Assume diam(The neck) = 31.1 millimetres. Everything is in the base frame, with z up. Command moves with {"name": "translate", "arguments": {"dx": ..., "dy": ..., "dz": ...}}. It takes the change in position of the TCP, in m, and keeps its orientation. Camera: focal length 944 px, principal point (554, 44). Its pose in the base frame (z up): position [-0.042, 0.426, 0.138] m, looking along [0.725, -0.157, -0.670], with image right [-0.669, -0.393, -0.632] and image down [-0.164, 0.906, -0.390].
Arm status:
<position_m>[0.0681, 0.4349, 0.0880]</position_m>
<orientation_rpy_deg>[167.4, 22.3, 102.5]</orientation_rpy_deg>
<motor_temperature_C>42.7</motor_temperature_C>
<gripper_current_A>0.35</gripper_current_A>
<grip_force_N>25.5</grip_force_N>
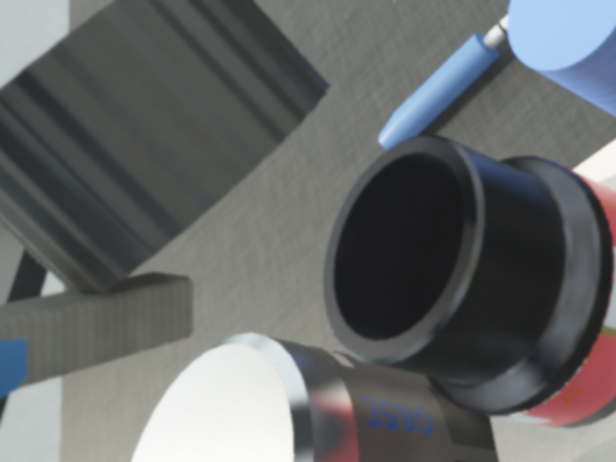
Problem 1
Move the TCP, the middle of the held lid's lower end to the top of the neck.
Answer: {"name": "translate", "arguments": {"dx": -0.0062, "dy": -0.0013, "dz": -0.0247}}
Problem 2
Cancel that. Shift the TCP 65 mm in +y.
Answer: {"name": "translate", "arguments": {"dx": 0.0000, "dy": 0.0650, "dz": 0.0000}}
